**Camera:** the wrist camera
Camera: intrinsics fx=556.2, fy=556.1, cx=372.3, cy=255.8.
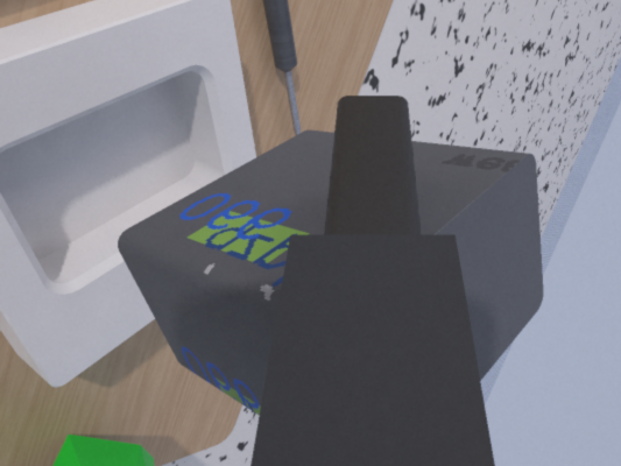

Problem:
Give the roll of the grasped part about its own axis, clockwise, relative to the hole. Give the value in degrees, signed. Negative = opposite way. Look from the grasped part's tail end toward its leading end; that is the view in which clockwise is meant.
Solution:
0
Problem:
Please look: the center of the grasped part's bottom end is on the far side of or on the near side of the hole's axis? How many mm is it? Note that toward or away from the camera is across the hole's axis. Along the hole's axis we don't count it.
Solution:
Far side, 2.2 mm
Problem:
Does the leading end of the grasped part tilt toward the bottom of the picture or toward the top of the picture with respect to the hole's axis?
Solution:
Down
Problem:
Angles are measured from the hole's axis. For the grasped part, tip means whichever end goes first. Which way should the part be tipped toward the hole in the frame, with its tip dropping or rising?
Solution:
rising
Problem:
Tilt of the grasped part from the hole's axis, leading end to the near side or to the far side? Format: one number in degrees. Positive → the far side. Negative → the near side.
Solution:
14
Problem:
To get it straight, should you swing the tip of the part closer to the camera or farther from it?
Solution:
closer
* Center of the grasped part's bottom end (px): [251, 242]
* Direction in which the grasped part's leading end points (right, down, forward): [-0.74, -0.22, 0.63]
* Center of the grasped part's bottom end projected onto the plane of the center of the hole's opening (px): [140, 181]
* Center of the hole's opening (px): [134, 177]
